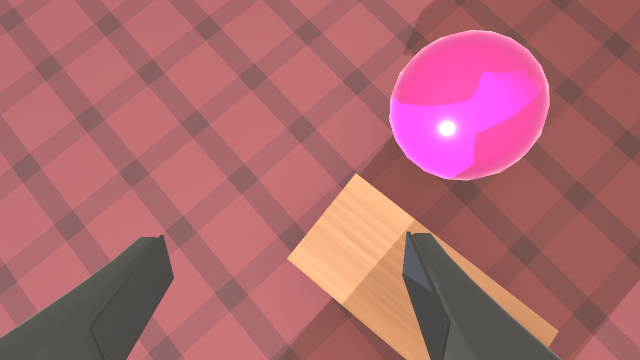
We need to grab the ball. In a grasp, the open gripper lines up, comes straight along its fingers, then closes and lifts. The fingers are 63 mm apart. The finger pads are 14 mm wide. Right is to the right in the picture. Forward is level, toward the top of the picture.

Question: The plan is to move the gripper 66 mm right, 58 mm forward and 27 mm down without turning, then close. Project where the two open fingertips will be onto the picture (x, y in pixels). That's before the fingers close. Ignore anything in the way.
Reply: (389, 98) and (556, 95)

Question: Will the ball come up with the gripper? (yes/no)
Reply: yes
